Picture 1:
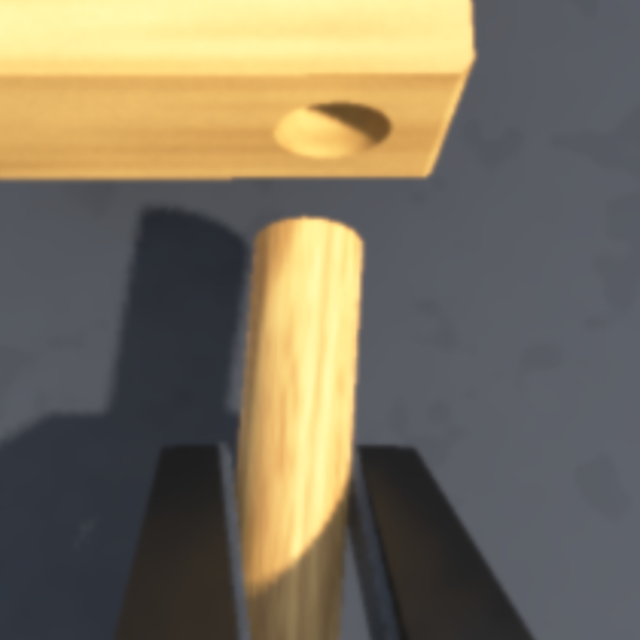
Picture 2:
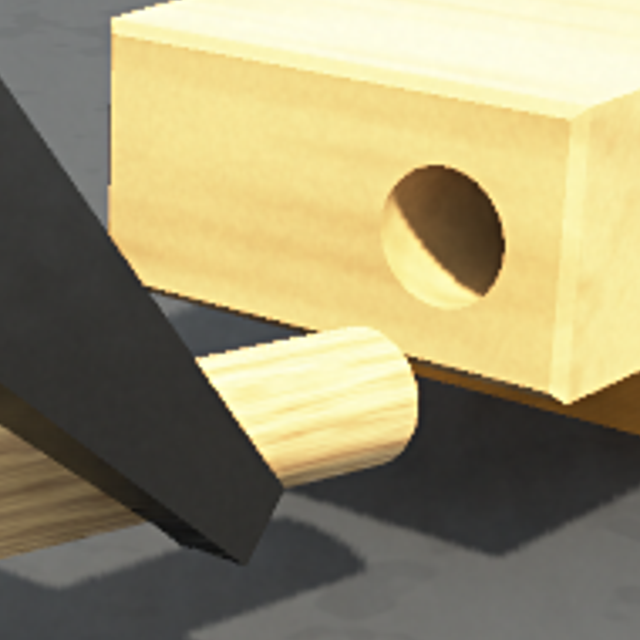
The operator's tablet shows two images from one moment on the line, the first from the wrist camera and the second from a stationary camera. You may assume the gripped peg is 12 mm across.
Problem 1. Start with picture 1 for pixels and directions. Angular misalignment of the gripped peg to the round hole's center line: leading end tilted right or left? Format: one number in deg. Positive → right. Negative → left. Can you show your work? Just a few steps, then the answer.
Leading end at (308, 245)
30 mm back along its center line: (291, 494)
If it were straight, that would be at (316, 502)
The difference has a component of 24.1 px left
At about 9.37 px/mm, that's 24.1 / 9.37 = 2.6 mm
Its rear end leans asin(2.6 / 30) = 5° that way, so its leading end points right
Final answer: 5

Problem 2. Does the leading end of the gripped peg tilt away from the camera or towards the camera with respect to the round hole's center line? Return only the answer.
Away

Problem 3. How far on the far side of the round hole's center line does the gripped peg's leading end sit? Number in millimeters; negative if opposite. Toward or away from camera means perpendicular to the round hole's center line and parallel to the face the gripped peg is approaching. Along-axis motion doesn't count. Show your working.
Picture 1: leading end at (308, 245), round hole at (333, 130)
Picture 2: leading end at (362, 396), round hole at (441, 237)
Let g be the gap along the axis, d the offset away from picture 1's camera, and s the offset to the right in picture 1
s ≈ -3.2 mm
In picture 1 it looks 12.5 mm out along the axis: 0.89 g + 0.46 d = 12.5
In picture 2 it looks 10.2 mm across the axis (down is positive): 0.93 d + 0.37 s = 10.2
Solving: g = 7.7 mm, d = 12.2 mm
Final answer: 12.2
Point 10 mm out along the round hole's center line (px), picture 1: (336, 216)
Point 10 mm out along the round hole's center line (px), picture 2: (369, 264)
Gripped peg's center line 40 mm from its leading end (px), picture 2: (11, 476)
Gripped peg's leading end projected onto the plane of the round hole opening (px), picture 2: (416, 372)
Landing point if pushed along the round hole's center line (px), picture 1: (306, 182)
